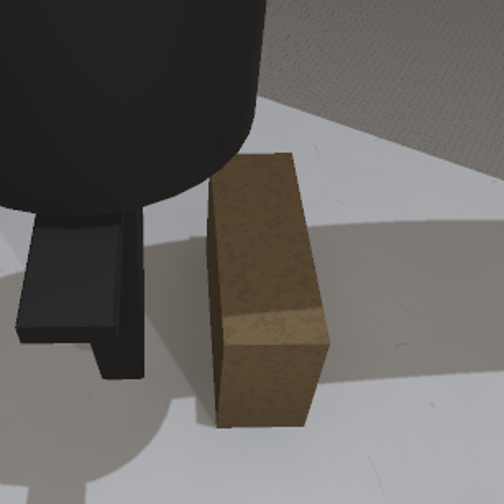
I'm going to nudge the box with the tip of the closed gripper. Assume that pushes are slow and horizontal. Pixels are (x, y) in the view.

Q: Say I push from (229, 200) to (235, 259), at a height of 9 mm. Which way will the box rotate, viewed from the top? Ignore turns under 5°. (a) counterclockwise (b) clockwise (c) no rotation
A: c
